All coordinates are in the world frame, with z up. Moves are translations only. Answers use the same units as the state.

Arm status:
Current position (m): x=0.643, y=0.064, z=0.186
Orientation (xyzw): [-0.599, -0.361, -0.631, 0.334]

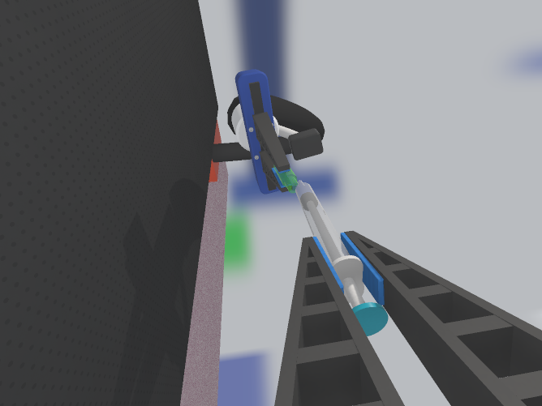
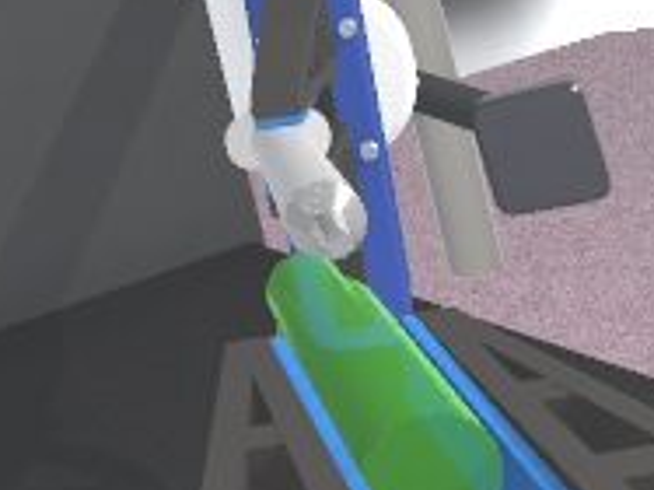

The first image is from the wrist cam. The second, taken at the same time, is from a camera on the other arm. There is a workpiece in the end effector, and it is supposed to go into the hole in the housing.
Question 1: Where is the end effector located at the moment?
x=0.643, y=0.064, z=0.186
